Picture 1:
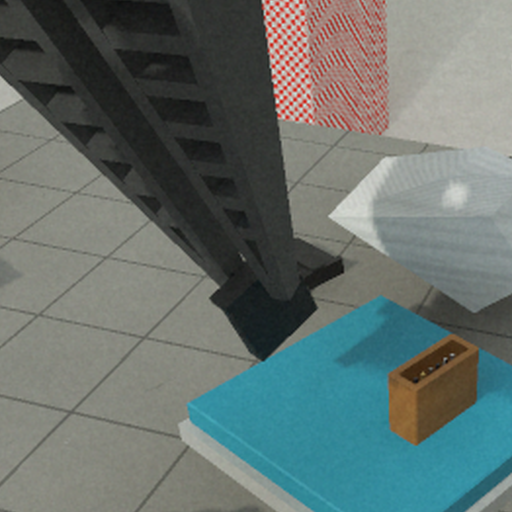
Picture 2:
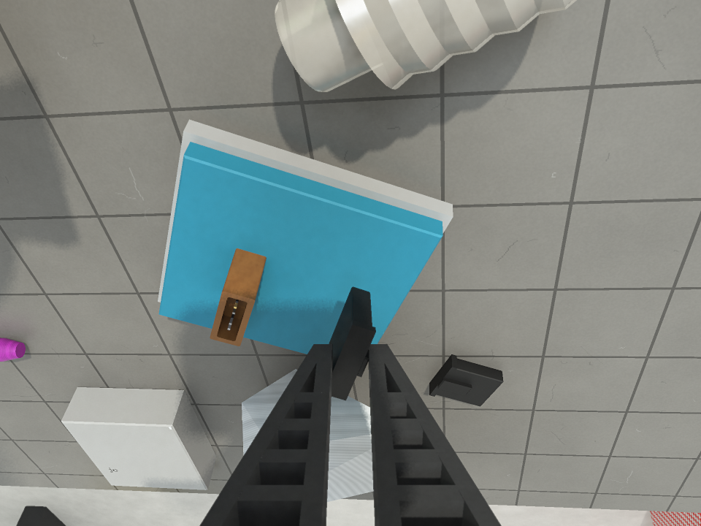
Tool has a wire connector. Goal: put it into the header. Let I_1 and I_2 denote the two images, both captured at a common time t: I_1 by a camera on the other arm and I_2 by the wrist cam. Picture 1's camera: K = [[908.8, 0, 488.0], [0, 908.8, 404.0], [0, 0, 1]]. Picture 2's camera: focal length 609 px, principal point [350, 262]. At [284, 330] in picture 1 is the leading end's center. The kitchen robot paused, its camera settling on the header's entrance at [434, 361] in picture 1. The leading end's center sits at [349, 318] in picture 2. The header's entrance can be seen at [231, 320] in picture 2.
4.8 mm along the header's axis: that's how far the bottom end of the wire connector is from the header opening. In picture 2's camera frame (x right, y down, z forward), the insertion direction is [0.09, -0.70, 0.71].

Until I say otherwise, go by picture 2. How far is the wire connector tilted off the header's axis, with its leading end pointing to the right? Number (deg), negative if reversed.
-1
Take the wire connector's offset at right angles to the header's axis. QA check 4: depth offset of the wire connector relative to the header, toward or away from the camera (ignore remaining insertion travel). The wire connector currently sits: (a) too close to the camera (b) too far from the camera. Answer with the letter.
a
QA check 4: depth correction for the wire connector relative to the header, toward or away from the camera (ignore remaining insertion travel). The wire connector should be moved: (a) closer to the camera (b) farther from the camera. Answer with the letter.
b
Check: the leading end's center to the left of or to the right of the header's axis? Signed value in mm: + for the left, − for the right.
-30
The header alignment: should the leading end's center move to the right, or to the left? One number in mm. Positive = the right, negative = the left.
-30
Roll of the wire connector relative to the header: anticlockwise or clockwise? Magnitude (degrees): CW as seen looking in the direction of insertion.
Clockwise, 1°
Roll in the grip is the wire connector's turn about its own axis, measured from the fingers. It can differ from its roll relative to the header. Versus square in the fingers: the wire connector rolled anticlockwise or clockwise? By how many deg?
Clockwise, 20°
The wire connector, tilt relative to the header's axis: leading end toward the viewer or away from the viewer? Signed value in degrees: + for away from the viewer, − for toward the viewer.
21
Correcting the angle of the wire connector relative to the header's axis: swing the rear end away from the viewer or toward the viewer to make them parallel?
Away
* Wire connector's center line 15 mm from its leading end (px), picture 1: [260, 288]
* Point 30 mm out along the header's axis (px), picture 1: [435, 246]
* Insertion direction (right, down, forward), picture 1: [-0.05, 0.77, 0.64]
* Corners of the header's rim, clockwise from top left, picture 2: [227, 296], [247, 302], [235, 341], [216, 336]
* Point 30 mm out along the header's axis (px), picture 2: [203, 416]
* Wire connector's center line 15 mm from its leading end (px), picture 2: [349, 350]
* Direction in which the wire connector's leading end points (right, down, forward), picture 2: [0.00, -0.42, 0.91]
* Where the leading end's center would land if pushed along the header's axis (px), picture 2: [350, 304]
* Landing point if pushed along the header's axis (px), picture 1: [286, 347]
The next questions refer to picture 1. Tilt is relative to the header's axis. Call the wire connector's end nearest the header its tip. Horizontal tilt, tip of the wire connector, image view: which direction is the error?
Right
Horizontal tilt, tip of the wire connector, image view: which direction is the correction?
Left
